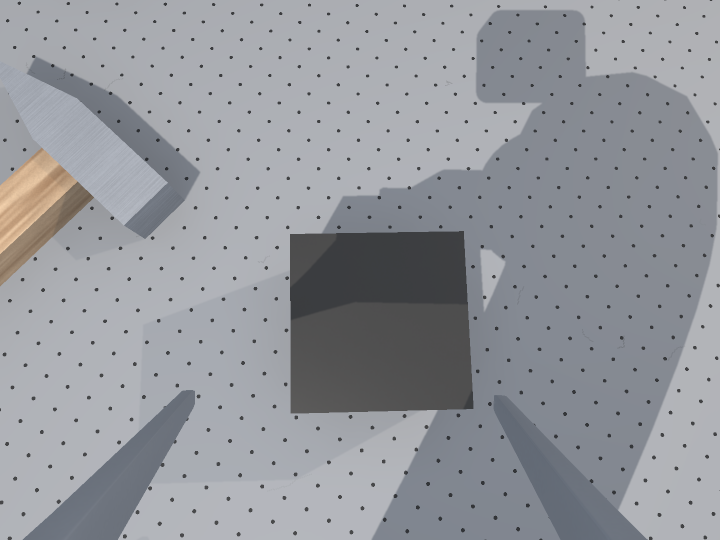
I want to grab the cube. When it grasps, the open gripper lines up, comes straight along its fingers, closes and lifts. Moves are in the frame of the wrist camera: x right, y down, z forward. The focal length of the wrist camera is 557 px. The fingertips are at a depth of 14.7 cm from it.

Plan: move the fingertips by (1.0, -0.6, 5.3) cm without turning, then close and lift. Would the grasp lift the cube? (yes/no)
yes
